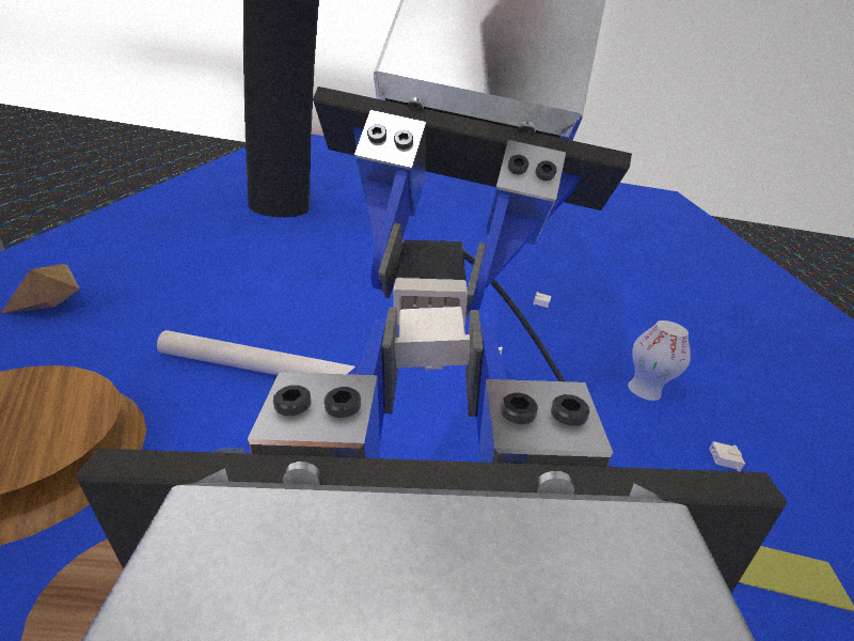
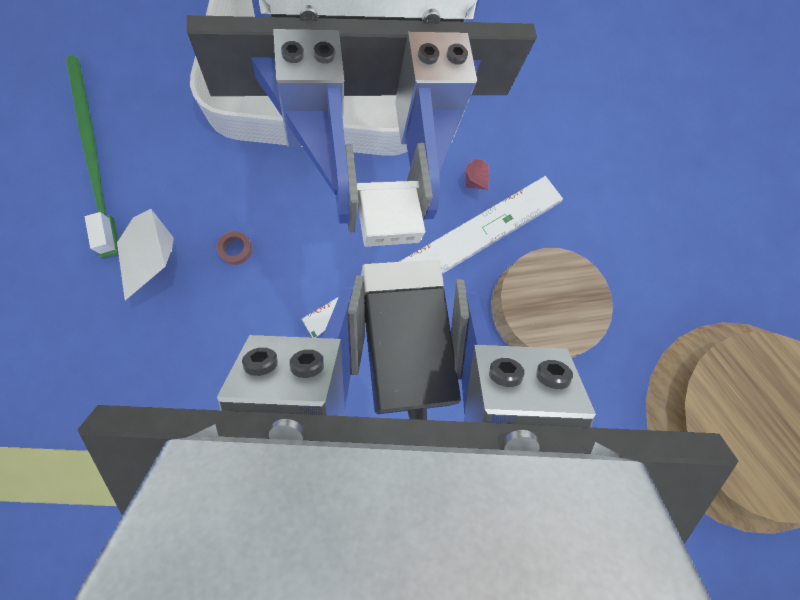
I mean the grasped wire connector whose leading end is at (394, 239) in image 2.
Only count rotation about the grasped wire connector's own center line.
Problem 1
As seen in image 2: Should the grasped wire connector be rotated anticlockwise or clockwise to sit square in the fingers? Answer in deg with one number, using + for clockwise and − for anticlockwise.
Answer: -4
